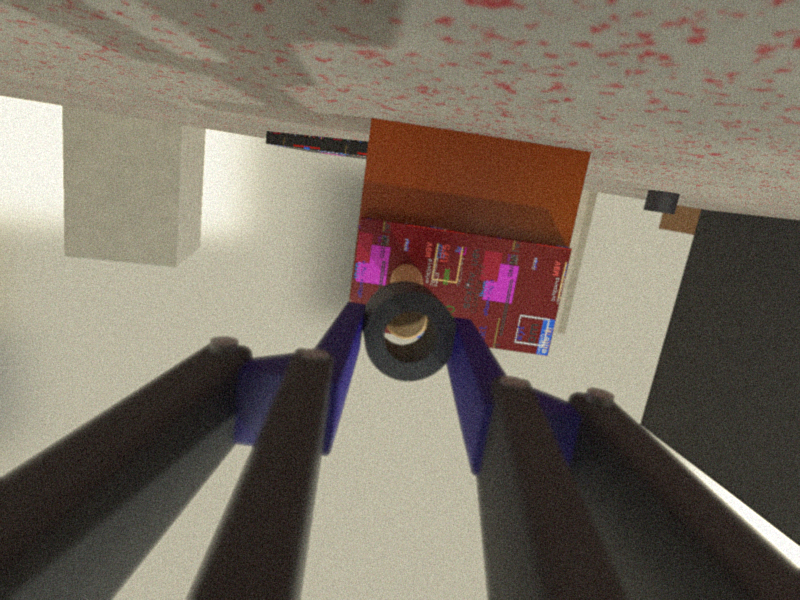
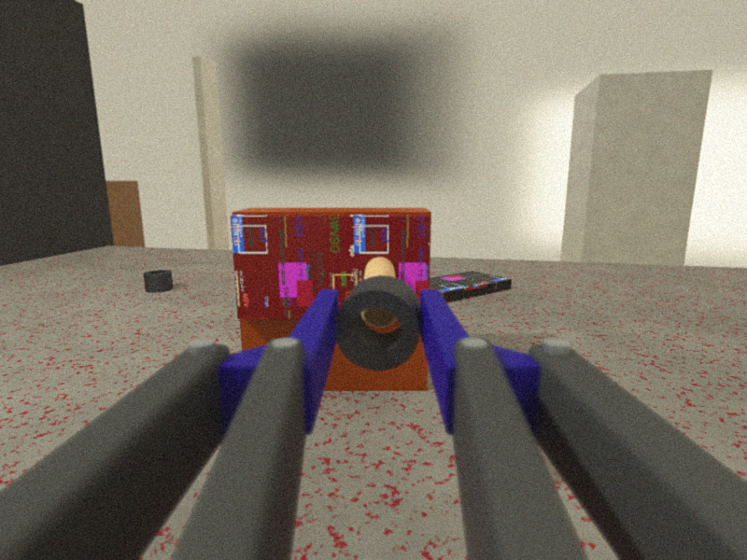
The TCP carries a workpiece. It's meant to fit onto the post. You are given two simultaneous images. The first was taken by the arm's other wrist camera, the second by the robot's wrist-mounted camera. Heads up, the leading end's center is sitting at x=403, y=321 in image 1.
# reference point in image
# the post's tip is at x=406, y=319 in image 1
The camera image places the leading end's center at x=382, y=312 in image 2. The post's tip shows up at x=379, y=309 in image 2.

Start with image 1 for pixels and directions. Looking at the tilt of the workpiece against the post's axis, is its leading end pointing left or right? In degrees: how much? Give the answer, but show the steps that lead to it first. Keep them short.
Leading end at x=403, y=321
10 mm back along its center line: x=407, y=330
If it were straight, that would be at x=403, y=331
The difference has a component of 4.6 px right
At about 3.76 px/mm, that's 4.6 / 3.76 = 1.2 mm
Its tail end leans asin(1.2 / 10) = 7° that way, so its leading end points left
Answer: left, 7°
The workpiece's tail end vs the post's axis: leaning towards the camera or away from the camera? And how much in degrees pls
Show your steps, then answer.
Leading end at x=403, y=321
10 mm back along its center line: x=407, y=330
If it were straight, that would be at x=403, y=331
The difference has a component of 0.9 px towards the camera
At about 3.6 px/mm, that's 0.9 / 3.6 = 0.2 mm
Its tail end leans asin(0.2 / 10) = 1° that way, so its leading end points away from the camera
Answer: towards, 1°
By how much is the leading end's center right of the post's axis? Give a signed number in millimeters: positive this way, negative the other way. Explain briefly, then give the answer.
Leading end at x=403, y=321, post at x=406, y=319
Gap along the axis ≈ 3.1 mm
Pushed straight on, it lands at x=403, y=318
Its miss has a component of 3.1 px left
Scale that way ≈ 3.43 px/mm
Offset = 3.1 / 3.43 = 0.9 mm
Answer: -0.9
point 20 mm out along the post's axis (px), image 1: x=406, y=340
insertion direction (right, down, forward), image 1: [0.00, -0.24, 0.97]
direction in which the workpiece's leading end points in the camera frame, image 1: [-0.12, -0.21, 0.97]
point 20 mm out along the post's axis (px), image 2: x=380, y=329
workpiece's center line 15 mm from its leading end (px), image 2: x=376, y=329
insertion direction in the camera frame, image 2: [0.00, -0.22, 0.97]
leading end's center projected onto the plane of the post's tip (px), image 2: x=382, y=309
